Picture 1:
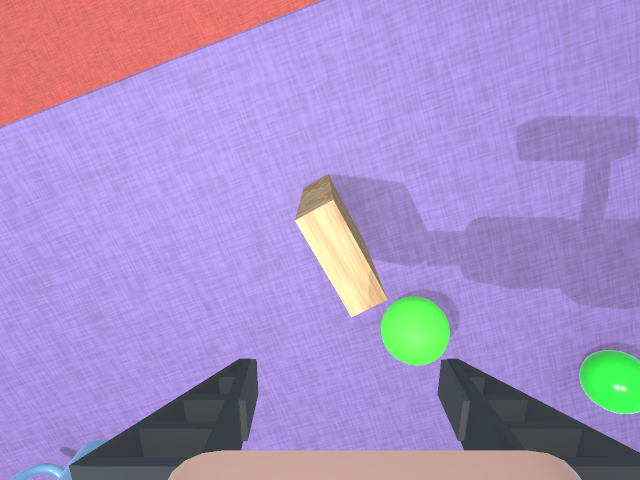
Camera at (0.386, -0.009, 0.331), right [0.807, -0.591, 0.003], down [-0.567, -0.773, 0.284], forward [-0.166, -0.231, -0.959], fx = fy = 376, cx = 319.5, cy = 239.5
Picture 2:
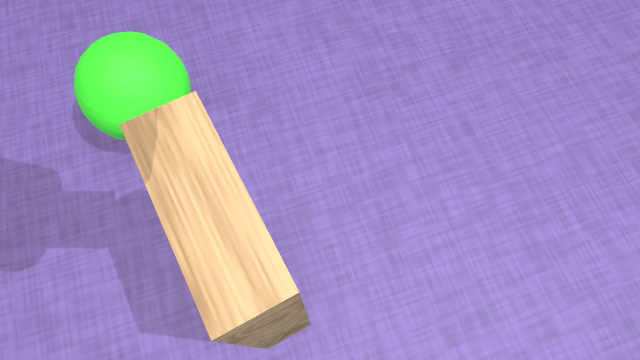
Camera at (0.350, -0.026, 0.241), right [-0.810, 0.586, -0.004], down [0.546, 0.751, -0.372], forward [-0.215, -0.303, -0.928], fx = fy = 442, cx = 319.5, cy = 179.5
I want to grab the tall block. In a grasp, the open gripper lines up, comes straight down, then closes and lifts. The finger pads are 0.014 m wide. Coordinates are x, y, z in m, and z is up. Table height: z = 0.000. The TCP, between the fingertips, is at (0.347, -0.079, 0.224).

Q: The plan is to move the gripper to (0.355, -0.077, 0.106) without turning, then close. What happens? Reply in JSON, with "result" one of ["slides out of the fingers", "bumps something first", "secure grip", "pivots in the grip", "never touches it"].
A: {"result": "secure grip"}

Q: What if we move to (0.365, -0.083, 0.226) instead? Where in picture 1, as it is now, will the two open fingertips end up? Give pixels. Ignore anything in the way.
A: (307, 360) and (494, 361)

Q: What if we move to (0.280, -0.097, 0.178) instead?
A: (187, 411) and (310, 411)

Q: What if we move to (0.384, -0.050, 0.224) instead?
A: (294, 247) and (496, 247)

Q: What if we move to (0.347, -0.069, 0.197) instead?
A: (252, 315) and (404, 315)
